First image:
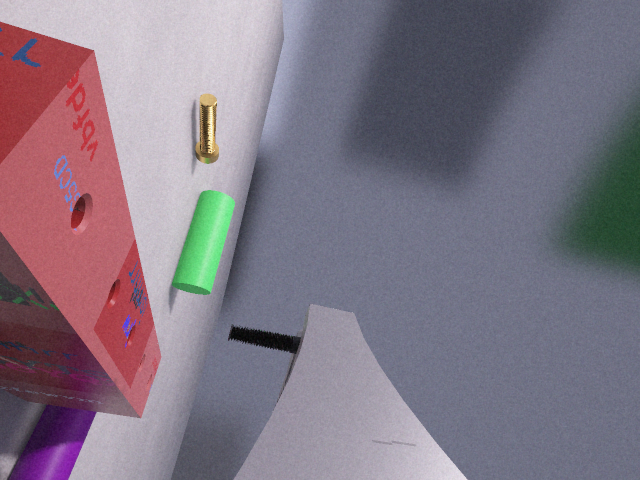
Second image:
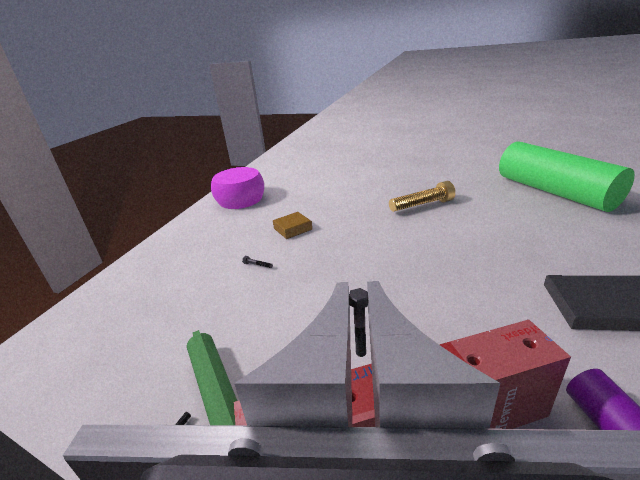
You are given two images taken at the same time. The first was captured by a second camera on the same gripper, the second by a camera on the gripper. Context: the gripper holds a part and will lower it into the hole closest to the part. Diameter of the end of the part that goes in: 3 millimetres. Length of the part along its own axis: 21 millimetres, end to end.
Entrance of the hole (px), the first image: [113, 293]
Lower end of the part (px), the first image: [229, 332]
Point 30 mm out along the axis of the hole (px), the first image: [301, 331]
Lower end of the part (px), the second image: [361, 353]
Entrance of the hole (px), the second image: [350, 396]
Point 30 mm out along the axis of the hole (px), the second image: [345, 322]
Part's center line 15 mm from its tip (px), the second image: [359, 311]
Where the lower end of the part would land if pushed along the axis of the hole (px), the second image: [362, 396]
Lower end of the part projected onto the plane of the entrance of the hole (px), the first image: [114, 309]
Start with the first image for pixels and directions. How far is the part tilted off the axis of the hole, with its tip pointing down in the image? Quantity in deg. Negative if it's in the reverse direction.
0.0
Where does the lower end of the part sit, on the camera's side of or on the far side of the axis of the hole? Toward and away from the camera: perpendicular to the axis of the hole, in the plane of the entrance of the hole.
Far side
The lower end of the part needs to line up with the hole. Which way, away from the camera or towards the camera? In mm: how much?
3 mm towards
